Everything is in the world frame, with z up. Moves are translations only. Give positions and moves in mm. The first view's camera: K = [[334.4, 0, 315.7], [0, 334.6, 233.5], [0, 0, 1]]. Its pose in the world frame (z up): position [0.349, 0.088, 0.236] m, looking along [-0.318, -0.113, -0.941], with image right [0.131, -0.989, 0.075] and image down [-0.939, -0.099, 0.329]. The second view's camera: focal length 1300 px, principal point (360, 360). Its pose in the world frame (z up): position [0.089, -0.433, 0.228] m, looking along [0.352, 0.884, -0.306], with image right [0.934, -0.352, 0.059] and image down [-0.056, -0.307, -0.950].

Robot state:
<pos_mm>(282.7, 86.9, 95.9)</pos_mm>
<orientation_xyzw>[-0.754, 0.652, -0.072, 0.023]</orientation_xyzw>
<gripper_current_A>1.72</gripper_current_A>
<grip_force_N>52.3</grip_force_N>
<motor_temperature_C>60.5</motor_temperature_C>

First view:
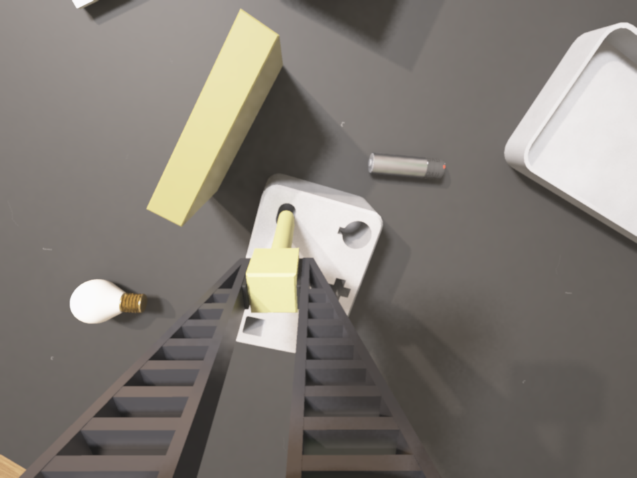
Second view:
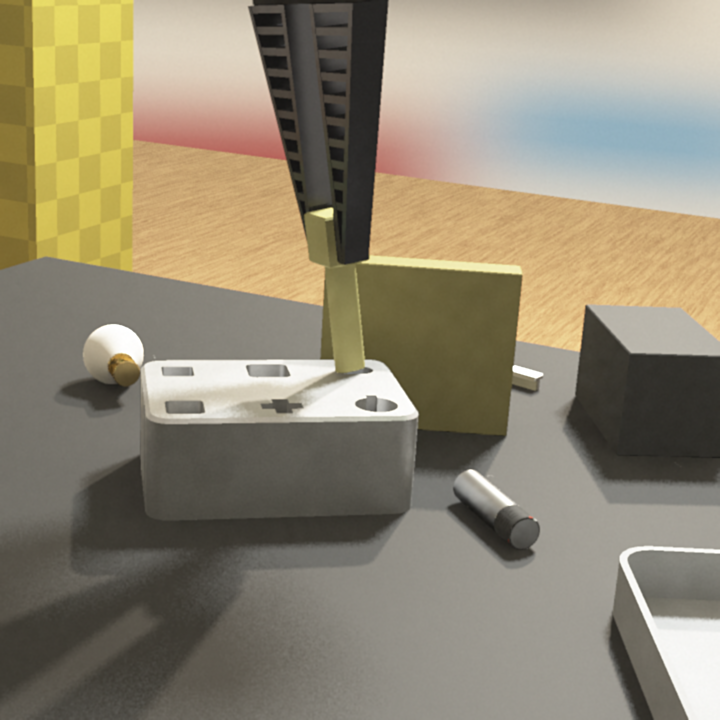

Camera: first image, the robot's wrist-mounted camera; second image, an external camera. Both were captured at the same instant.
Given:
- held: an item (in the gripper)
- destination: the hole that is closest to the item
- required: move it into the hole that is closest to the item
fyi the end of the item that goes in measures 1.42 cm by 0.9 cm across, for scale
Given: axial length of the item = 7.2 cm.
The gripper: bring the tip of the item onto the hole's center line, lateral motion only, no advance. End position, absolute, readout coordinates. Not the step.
(285.7, 87.8, 95.9)
